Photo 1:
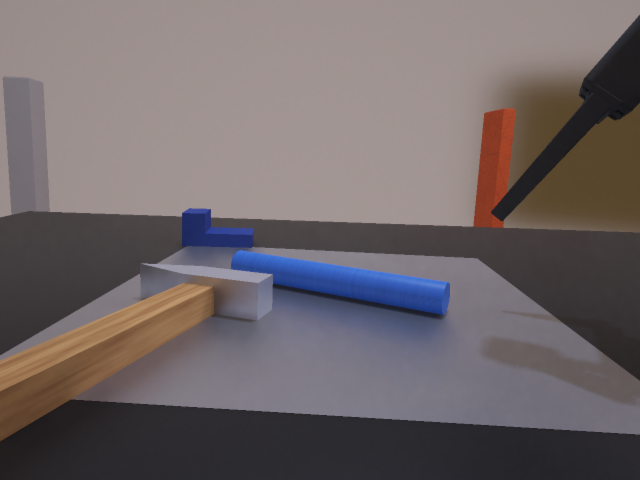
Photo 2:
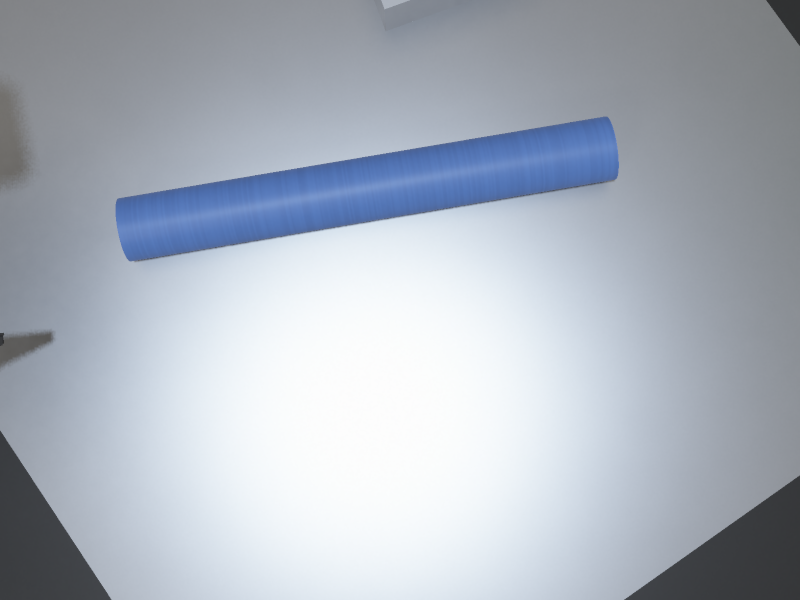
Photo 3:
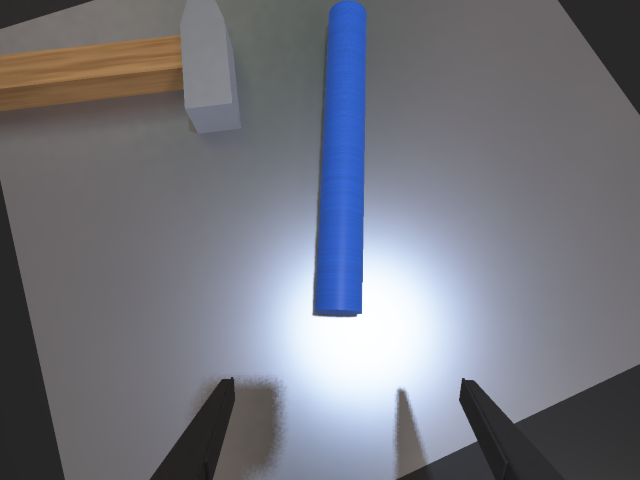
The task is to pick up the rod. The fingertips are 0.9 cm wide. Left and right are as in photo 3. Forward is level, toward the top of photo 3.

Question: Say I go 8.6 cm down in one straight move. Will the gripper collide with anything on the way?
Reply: Yes
